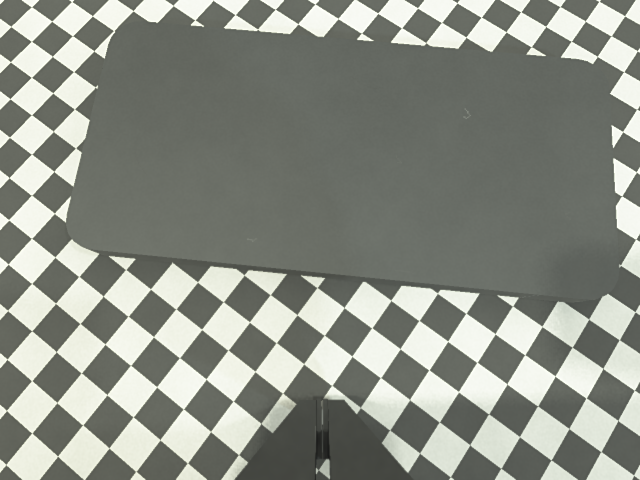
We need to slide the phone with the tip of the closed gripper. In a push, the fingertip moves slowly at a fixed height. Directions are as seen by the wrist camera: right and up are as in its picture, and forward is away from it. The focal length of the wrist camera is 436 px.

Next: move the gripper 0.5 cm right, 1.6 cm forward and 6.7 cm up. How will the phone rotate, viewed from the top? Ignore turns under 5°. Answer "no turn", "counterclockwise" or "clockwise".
no turn

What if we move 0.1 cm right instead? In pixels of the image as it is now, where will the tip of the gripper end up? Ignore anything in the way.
(324, 411)

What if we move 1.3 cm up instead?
(322, 363)
